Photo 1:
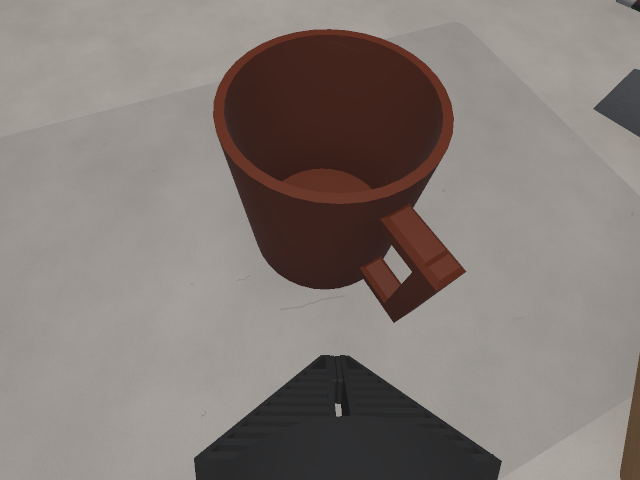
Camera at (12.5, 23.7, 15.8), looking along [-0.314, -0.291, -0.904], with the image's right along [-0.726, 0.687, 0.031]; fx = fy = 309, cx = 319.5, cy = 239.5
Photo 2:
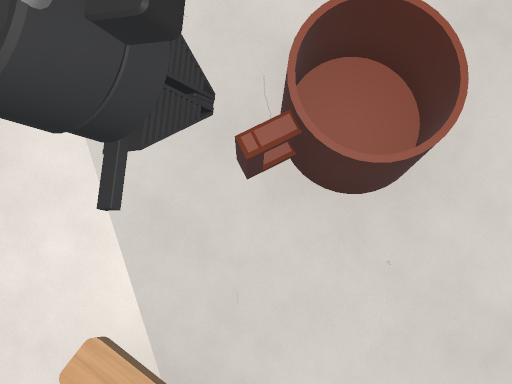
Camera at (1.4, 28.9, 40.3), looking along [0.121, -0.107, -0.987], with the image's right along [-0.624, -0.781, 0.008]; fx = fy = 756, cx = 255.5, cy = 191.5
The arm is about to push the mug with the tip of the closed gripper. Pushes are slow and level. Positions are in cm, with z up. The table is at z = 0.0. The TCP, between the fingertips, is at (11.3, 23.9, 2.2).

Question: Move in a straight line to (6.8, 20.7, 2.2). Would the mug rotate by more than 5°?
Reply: Yes
